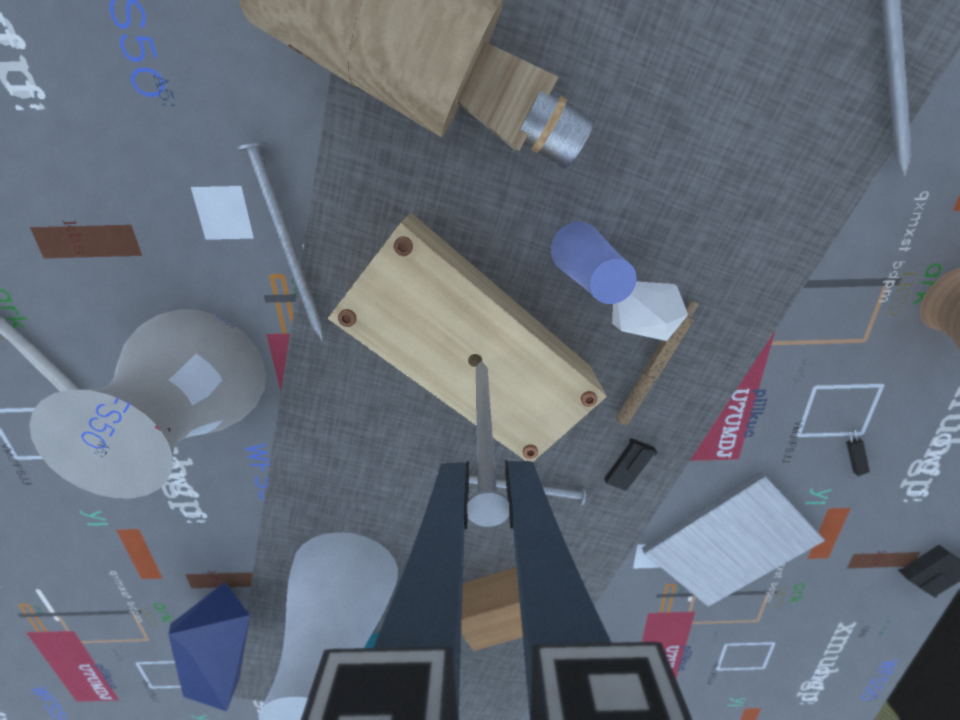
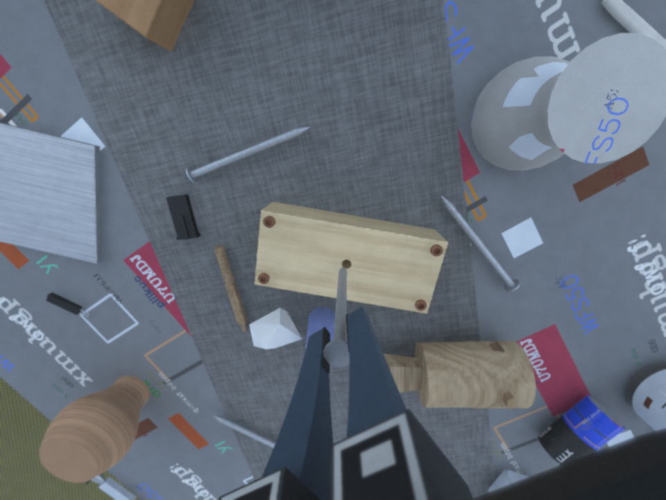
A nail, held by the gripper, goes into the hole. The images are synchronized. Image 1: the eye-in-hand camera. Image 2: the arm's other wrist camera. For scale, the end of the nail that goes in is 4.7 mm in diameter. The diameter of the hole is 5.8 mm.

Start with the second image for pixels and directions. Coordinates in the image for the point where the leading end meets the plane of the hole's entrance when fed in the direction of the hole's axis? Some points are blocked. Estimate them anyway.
(343, 266)
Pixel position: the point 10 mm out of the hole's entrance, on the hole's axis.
(346, 270)
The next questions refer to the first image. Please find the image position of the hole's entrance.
(475, 360)
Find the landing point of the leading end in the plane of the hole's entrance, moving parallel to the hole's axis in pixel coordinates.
(481, 360)
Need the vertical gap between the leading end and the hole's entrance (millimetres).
1.4
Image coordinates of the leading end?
(481, 361)
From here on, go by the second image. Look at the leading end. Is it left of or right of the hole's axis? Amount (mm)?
1.9 mm left
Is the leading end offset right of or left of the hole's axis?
left
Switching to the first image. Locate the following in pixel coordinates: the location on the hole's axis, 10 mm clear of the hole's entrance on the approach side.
(475, 371)
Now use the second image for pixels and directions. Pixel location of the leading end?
(343, 267)
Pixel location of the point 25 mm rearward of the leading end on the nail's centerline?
(342, 285)
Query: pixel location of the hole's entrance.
(346, 264)
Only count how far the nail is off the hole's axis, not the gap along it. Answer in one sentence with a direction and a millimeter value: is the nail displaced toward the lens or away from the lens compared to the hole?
It is displaced 1.4 mm away from the lens.
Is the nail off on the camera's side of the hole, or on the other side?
the other side
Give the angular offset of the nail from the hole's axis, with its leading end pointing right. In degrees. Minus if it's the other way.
0
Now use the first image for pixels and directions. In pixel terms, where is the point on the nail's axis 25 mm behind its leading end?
(482, 393)
